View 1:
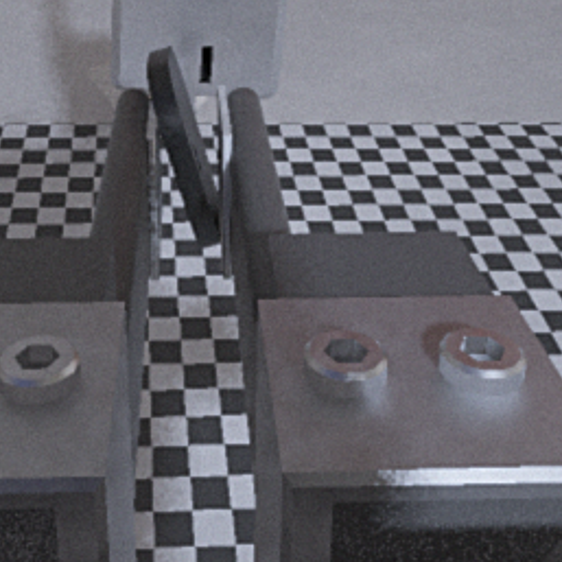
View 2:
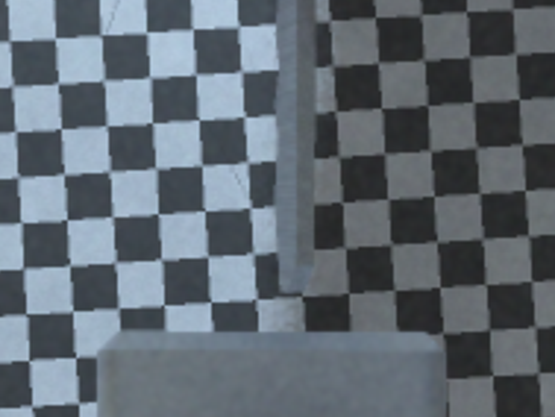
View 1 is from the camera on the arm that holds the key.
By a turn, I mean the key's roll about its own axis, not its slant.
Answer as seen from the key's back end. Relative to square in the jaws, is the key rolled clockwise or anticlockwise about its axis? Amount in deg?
Anticlockwise, 16°
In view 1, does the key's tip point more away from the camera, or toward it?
Away
